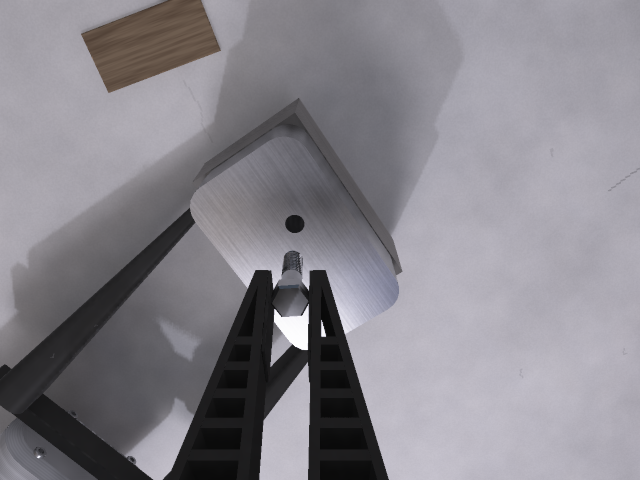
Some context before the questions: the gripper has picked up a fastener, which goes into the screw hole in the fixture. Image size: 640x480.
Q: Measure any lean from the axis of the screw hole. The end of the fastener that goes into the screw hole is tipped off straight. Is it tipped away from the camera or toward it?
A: toward
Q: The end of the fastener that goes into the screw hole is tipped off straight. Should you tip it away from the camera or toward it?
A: away
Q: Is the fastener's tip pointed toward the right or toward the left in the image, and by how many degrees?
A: Toward the left, 1.7°
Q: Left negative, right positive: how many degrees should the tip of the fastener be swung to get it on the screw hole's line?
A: 1.7°
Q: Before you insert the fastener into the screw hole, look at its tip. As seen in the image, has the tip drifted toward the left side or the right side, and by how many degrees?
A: The left side, 1.7 degrees
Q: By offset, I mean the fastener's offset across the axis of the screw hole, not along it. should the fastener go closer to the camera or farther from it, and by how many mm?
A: closer to the camera, 2.7 mm
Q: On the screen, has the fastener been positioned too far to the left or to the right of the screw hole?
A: It has been positioned too far to the right.
